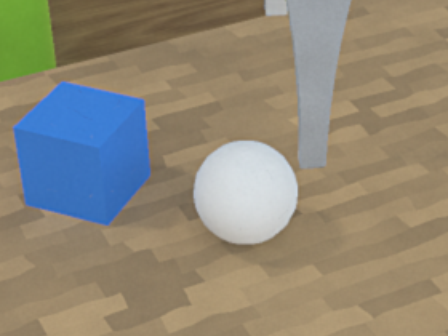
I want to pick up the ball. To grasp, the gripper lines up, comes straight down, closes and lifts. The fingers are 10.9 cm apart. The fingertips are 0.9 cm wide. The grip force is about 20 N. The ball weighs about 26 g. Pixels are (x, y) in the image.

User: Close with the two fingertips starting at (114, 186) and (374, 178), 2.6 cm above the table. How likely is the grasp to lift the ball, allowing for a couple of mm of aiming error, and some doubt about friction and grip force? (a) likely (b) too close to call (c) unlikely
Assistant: a
